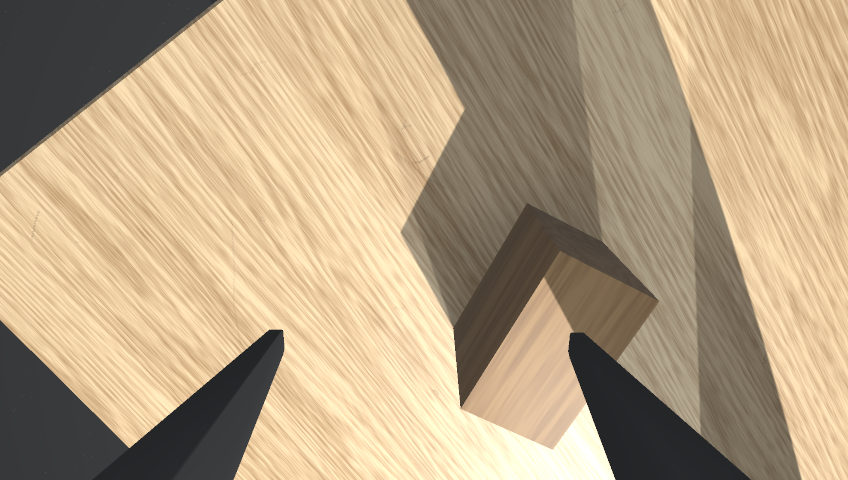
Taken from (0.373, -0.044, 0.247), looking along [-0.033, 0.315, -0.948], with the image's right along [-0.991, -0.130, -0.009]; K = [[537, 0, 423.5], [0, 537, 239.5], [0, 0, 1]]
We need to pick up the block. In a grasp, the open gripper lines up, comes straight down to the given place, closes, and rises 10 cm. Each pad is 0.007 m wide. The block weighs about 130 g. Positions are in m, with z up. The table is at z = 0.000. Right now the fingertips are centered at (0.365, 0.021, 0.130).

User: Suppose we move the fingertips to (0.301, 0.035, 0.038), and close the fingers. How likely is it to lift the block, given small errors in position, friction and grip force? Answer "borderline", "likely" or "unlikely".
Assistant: likely
